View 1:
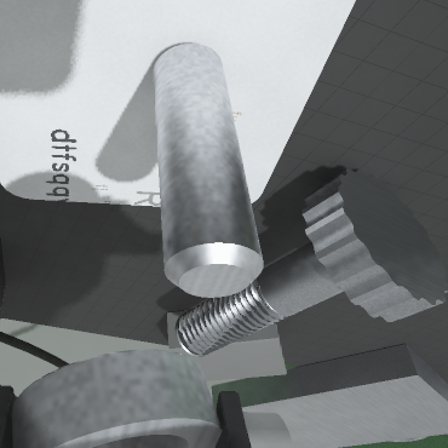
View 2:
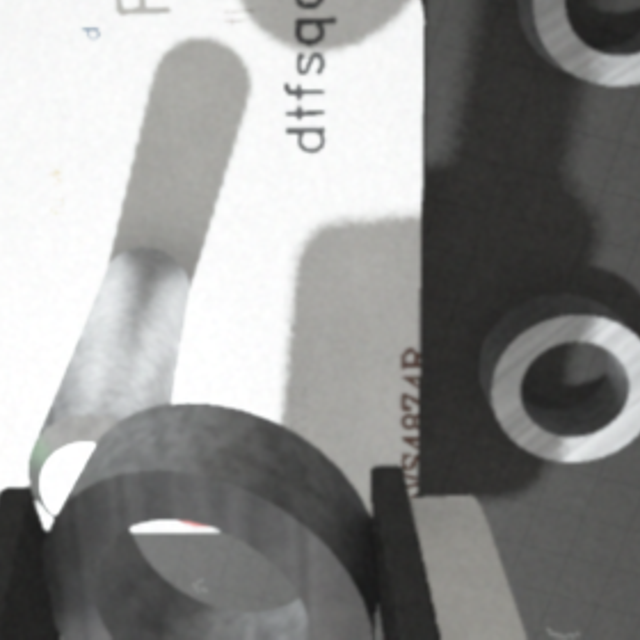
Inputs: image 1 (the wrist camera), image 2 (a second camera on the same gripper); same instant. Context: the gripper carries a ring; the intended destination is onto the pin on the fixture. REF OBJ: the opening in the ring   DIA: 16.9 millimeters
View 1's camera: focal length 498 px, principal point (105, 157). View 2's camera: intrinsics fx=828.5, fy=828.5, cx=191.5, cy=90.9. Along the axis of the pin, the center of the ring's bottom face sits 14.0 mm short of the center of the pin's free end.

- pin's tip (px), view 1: (214, 281)
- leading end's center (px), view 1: (108, 395)
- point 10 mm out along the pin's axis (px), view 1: (224, 352)
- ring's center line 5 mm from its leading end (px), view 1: (116, 435)
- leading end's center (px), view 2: (223, 531)
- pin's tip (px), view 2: (89, 487)
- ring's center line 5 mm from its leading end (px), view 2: (207, 581)
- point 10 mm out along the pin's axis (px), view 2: (68, 560)
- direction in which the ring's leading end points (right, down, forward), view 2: [0.27, -0.29, 0.92]
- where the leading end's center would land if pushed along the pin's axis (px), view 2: (227, 430)
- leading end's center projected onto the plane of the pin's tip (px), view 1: (110, 297)
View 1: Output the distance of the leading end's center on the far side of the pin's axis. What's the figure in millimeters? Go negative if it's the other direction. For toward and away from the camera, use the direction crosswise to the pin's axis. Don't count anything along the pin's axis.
4.1
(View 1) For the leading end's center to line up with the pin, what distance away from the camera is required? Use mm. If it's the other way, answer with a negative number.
-4.1
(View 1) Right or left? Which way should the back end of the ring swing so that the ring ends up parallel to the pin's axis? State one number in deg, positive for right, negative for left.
-13
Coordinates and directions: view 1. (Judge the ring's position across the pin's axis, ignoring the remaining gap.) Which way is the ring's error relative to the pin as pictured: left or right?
Left
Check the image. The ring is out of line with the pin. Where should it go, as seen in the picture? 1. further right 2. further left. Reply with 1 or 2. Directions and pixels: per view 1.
1
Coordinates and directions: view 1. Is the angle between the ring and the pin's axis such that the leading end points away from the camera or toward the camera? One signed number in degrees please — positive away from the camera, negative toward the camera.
3
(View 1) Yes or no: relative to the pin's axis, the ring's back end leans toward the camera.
yes
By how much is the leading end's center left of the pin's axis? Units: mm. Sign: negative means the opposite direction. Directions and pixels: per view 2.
-12.8
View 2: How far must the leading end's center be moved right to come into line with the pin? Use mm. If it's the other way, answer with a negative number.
-12.8
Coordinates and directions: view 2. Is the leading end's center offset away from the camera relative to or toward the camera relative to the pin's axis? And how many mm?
toward, 9.3 mm
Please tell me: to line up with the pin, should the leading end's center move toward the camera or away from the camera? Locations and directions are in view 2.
away
